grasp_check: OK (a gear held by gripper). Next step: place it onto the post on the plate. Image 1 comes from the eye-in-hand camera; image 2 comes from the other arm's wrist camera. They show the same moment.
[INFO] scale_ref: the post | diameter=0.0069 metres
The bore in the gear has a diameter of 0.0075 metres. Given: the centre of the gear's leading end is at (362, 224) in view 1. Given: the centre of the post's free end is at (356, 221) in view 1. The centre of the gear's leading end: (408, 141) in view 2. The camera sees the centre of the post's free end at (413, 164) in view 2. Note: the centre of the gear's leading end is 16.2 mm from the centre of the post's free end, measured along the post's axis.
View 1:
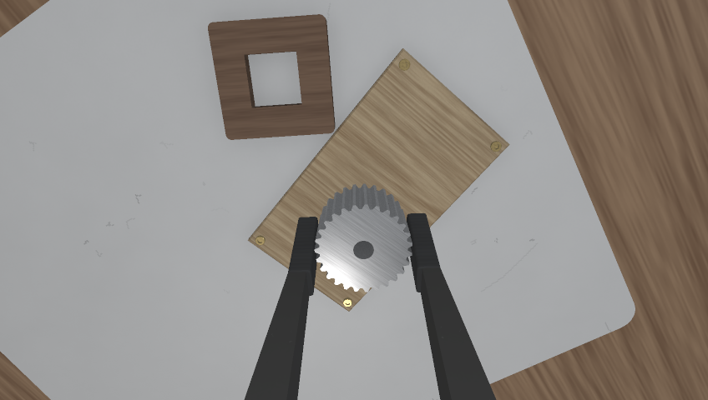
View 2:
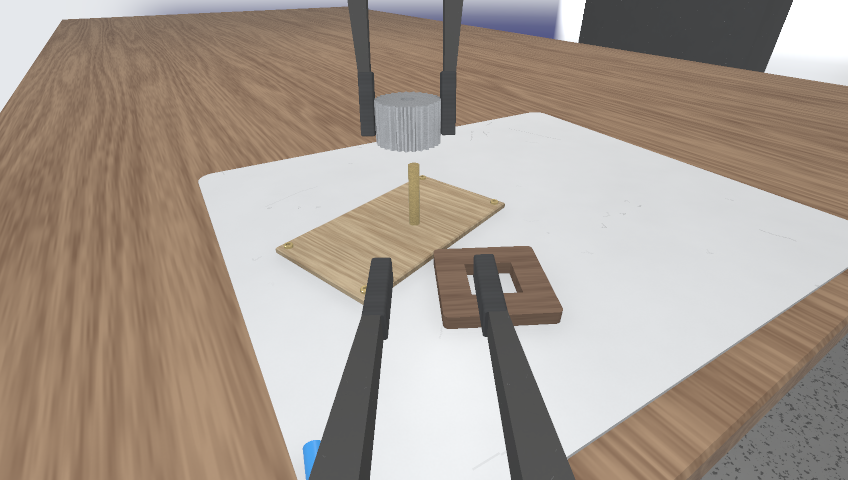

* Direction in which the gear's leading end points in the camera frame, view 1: [0.00, -0.35, 0.94]
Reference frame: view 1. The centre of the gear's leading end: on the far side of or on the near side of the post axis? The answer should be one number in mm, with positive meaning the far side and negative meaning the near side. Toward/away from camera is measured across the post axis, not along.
-5
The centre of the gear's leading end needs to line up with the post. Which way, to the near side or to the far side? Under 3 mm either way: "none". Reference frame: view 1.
Far side
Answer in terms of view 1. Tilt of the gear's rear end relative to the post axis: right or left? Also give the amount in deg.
0°
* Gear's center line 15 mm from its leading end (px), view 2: (407, 114)
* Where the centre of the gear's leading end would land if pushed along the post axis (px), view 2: (409, 168)
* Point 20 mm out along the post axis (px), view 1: (356, 240)
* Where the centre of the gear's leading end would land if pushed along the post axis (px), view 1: (361, 210)
